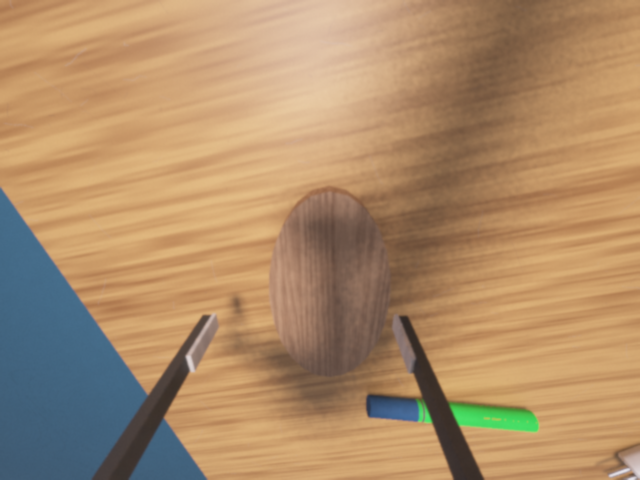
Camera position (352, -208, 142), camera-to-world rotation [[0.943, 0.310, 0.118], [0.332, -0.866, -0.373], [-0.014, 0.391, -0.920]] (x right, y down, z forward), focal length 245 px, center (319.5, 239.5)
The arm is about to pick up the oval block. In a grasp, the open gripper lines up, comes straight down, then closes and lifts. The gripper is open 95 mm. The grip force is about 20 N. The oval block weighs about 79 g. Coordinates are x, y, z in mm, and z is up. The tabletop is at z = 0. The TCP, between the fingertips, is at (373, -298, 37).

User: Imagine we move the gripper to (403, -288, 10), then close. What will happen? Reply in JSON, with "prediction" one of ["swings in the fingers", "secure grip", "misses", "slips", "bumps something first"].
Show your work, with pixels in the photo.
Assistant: Open fingertips: (283, 292) and (431, 293)
Their height above the table: 10 mm
Way in: a finger hits the oval block at (280, 292).
Answer: {"prediction": "bumps something first"}
